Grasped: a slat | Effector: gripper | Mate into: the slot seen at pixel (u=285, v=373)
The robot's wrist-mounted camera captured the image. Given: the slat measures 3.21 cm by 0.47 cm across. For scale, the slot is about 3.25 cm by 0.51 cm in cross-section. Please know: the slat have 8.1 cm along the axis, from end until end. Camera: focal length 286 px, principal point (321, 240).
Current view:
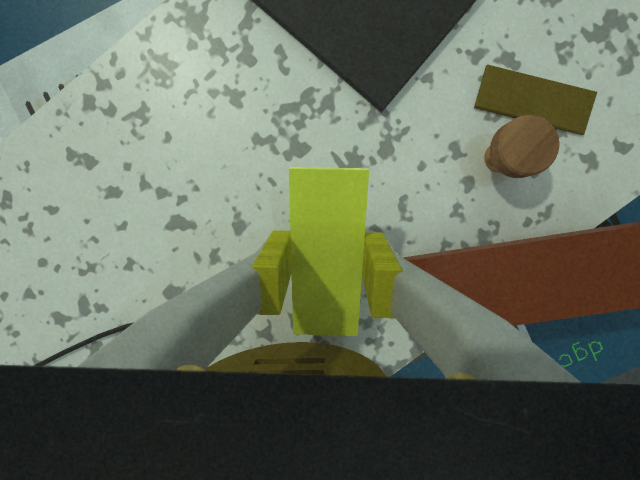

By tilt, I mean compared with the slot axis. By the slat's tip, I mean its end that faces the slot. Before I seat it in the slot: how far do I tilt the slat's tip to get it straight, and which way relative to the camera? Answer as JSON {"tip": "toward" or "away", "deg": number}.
{"tip": "toward", "deg": 18}
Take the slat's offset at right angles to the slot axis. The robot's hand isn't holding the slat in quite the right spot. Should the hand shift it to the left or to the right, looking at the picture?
It should shift it to the left.
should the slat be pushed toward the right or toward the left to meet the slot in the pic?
toward the left
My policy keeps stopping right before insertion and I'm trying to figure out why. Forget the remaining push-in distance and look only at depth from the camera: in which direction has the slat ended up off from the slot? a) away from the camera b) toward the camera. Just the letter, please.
a
